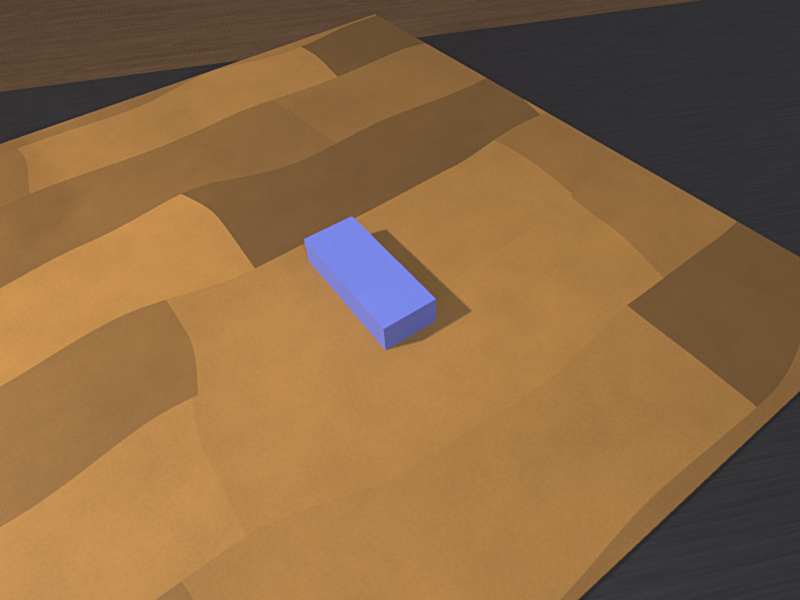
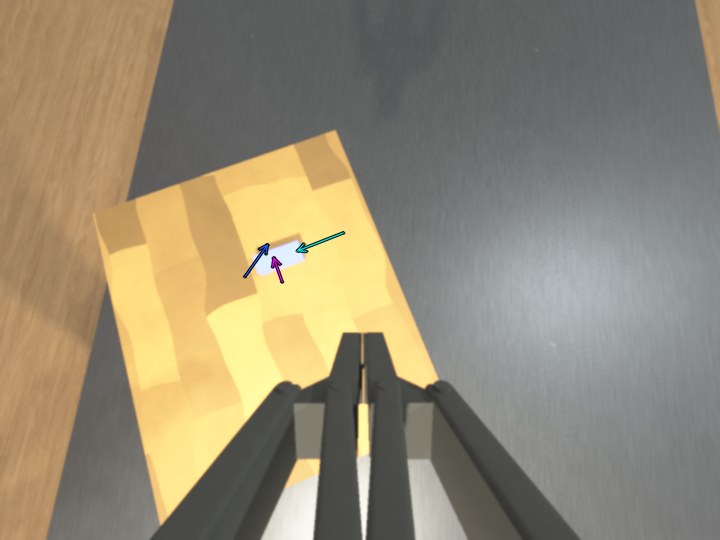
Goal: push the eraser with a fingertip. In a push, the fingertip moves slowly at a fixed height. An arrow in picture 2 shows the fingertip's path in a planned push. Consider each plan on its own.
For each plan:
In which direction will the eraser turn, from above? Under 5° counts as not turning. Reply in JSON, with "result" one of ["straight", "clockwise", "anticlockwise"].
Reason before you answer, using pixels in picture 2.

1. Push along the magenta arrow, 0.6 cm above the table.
Center of mass: (279, 258)
Path: (282, 282) to (273, 258)
Looking along the push, its line passes 0.5 cm left of the center of mass.
Pushing on the left turns it clockwise.
Answer: {"result": "clockwise"}

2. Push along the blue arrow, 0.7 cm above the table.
Center of mass: (279, 258)
Path: (244, 276) to (267, 245)
Looking along the push, its line passes 1.9 cm left of the center of mass.
Pushing on the left turns it clockwise.
Answer: {"result": "clockwise"}
